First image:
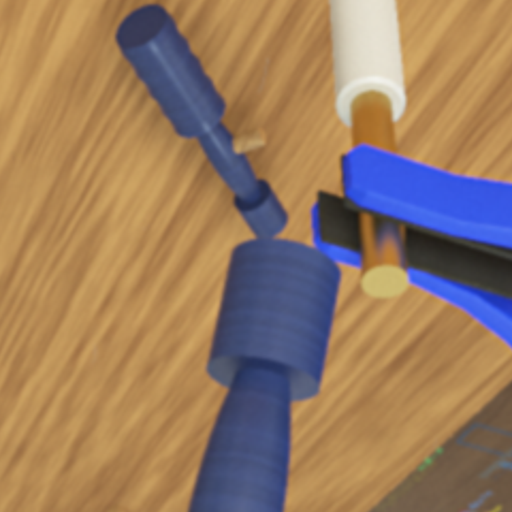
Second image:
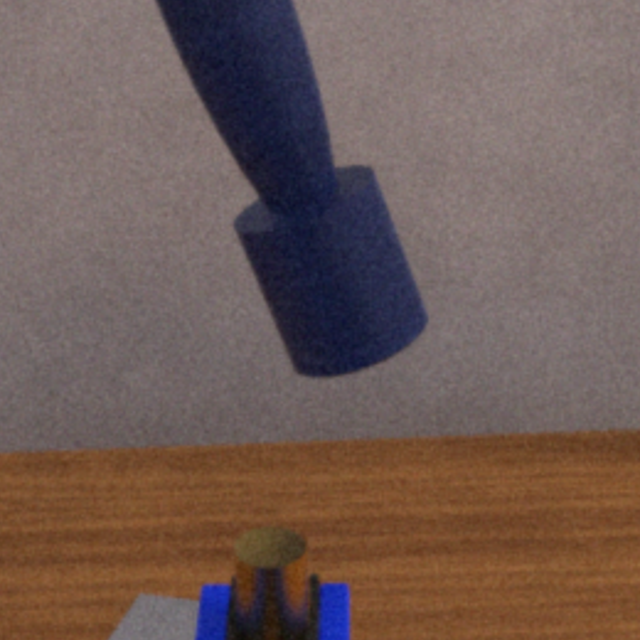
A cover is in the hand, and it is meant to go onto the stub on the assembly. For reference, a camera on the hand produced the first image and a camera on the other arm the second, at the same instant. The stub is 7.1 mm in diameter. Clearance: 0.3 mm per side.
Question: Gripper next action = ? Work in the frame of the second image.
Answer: Tilt the cover's tail end 20° right and 4° closer to the camera, pivoting on its leading end. Shift the cover 9.4 mm left and 20.4 mm closer to the camera. Then guide it straight on.
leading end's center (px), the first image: x=286, y=264
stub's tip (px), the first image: x=385, y=282
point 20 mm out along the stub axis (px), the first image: x=393, y=389
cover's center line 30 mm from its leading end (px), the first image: x=243, y=476
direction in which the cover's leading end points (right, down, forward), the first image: [0.18, -0.95, 0.25]
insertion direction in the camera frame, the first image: [-0.02, -0.85, 0.53]
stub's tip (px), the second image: x=270, y=546
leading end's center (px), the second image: x=361, y=342
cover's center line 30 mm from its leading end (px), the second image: x=253, y=72
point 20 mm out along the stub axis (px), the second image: x=264, y=361
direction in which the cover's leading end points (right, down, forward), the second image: [0.34, 0.84, 0.42]
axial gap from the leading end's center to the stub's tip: 11.7 mm
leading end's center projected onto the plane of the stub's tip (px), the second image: x=360, y=440
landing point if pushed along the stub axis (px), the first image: x=284, y=200
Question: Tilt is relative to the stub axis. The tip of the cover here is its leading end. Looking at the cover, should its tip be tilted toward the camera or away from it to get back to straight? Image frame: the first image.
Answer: away
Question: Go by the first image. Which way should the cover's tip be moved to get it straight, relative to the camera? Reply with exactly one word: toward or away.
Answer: away
